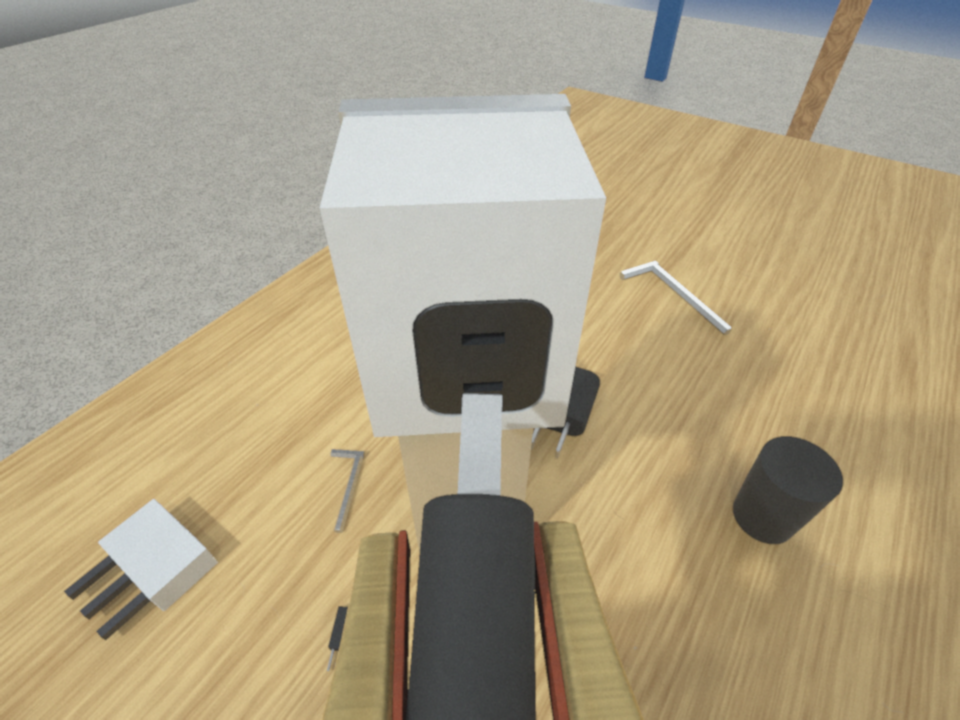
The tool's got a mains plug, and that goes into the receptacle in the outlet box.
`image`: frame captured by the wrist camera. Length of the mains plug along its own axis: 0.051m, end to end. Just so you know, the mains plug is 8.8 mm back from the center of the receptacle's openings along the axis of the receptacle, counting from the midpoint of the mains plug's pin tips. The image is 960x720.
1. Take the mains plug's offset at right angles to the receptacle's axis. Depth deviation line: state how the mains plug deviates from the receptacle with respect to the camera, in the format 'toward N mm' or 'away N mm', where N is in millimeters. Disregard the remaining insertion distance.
away 2.0 mm
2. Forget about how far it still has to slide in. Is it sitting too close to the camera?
No
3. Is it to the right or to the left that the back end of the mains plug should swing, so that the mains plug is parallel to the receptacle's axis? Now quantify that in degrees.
Right, 6.9 degrees
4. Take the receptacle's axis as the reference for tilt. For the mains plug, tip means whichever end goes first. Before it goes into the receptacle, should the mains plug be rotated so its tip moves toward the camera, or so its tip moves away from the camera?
It should be rotated so its tip moves away from the camera.
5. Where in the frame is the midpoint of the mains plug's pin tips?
(482, 409)
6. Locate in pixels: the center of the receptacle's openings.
(483, 364)
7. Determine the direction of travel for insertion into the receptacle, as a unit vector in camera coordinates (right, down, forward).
[-0.07, -0.71, 0.70]
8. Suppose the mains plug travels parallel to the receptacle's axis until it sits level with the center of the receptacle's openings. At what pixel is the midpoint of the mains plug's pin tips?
(478, 372)
